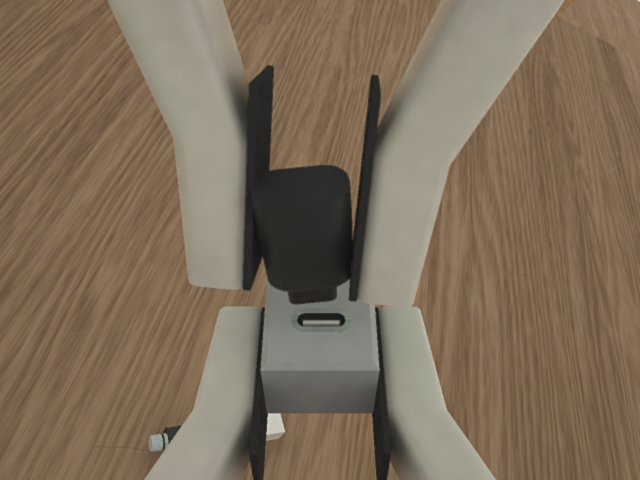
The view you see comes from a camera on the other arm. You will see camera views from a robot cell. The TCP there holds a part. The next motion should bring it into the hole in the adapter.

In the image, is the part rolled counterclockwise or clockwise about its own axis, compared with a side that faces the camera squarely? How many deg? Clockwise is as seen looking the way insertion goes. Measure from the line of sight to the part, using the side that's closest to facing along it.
Clockwise, 1 degree

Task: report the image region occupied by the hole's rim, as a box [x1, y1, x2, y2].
[297, 313, 345, 327]

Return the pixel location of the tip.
(313, 297)

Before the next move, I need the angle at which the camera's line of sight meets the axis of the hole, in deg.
33 degrees

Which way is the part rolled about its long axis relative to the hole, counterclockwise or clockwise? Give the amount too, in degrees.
Counterclockwise, 5 degrees

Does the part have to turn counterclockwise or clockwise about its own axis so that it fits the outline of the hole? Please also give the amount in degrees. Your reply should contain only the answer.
Clockwise, 5 degrees

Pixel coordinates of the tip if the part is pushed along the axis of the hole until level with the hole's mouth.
(313, 323)

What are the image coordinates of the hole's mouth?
(321, 320)

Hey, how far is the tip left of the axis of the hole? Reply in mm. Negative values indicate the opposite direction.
1

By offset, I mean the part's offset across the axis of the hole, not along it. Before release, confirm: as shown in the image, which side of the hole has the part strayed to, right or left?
Left

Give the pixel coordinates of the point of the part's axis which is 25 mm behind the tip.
(301, 193)

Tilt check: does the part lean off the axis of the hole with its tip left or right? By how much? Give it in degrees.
Right, 3 degrees

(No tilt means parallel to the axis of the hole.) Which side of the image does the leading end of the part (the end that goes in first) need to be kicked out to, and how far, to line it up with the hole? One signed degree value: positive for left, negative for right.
3°

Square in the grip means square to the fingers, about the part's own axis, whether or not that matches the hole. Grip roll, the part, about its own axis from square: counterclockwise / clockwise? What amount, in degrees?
Counterclockwise, 10 degrees

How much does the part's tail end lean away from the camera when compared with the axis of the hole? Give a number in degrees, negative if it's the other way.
1

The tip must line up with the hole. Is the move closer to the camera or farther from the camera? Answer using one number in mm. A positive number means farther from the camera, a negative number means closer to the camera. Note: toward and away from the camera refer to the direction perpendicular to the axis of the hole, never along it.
1

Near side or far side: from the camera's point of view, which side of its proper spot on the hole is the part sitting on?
Near side

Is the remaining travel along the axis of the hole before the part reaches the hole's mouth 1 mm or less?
No

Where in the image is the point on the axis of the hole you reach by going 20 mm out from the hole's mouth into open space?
(321, 249)
